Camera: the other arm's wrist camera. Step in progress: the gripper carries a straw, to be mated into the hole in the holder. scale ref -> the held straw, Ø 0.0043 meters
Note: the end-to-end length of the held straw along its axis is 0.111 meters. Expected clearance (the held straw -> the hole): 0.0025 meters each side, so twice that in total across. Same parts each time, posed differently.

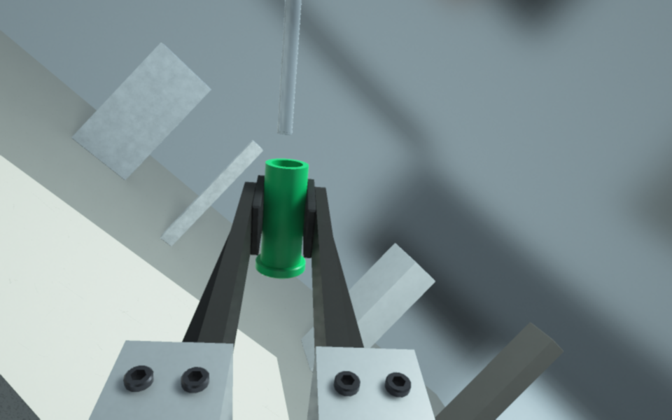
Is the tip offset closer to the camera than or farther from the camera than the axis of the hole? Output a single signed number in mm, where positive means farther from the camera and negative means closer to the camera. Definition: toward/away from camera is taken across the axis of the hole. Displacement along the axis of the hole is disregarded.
-1
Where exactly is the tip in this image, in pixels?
[284, 133]
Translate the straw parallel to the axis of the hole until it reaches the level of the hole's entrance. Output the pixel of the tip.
[282, 163]

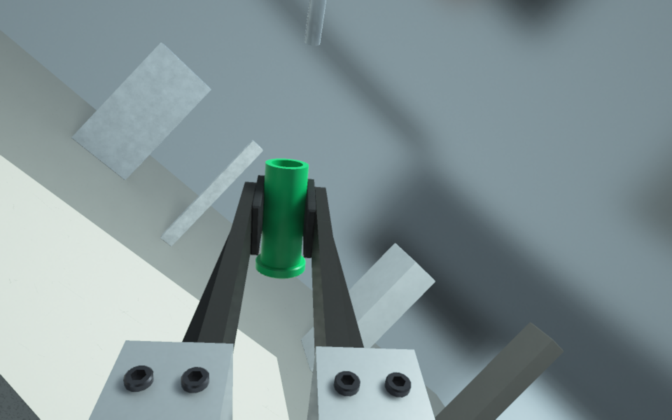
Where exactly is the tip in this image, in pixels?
[312, 42]
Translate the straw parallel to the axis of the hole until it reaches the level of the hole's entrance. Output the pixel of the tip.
[302, 164]

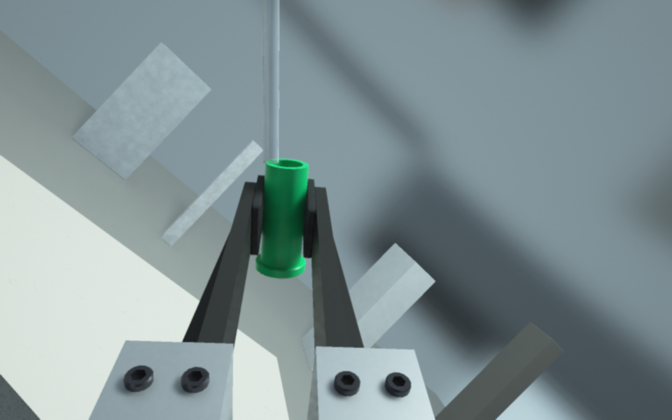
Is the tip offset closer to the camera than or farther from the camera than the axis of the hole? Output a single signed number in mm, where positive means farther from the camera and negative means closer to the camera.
-8
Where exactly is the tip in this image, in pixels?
[270, 162]
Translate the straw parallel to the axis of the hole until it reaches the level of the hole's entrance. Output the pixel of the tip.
[270, 168]

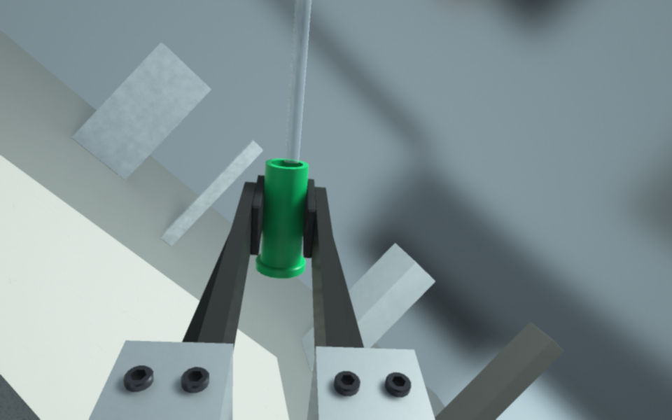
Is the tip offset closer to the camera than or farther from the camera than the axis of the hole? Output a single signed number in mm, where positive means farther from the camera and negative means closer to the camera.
1
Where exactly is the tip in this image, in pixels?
[291, 161]
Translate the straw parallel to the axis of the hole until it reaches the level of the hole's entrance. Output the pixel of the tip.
[291, 162]

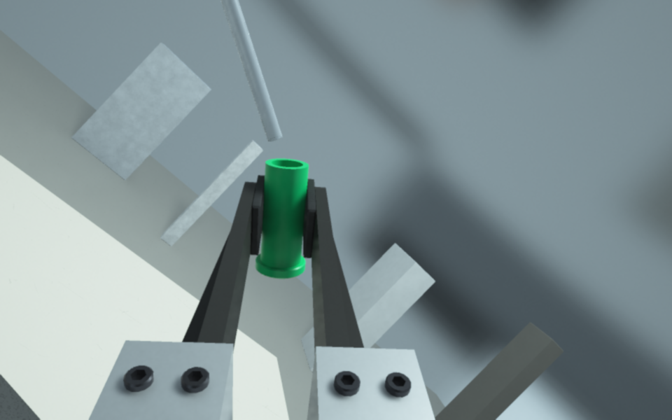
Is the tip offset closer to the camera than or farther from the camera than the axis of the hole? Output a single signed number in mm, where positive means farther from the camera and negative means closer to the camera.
-2
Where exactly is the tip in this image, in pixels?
[275, 138]
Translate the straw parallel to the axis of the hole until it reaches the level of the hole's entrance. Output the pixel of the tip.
[273, 163]

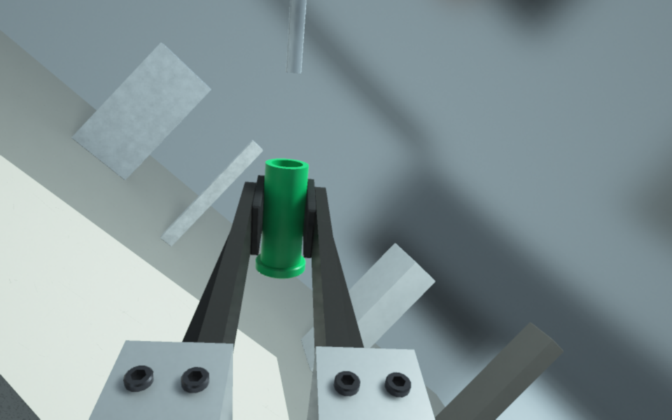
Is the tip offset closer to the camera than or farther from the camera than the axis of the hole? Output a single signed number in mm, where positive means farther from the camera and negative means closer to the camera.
0
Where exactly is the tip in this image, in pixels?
[293, 72]
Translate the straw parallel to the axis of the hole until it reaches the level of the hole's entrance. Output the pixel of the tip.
[287, 163]

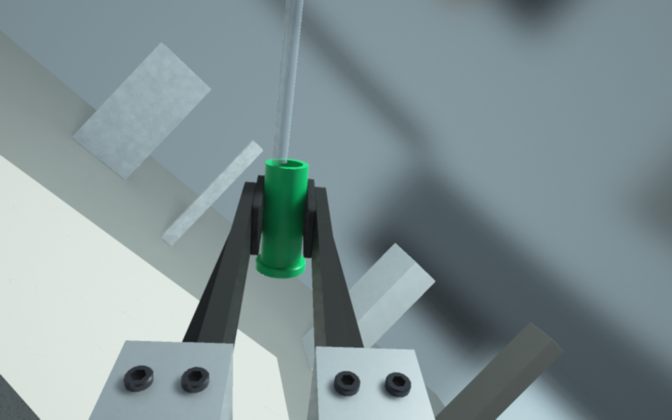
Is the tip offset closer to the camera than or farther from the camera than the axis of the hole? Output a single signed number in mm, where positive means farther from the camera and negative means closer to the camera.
-5
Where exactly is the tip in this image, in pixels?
[279, 161]
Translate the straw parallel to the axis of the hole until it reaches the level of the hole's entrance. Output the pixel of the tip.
[278, 166]

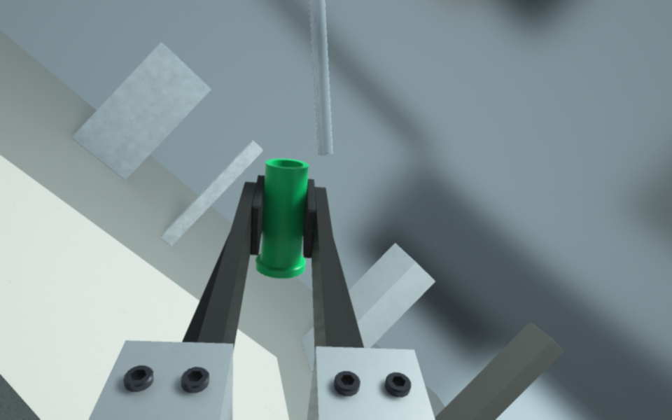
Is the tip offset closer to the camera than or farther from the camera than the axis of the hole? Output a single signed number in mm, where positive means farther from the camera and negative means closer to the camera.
-2
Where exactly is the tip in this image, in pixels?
[325, 153]
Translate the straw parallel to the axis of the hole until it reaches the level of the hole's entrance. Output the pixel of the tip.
[323, 168]
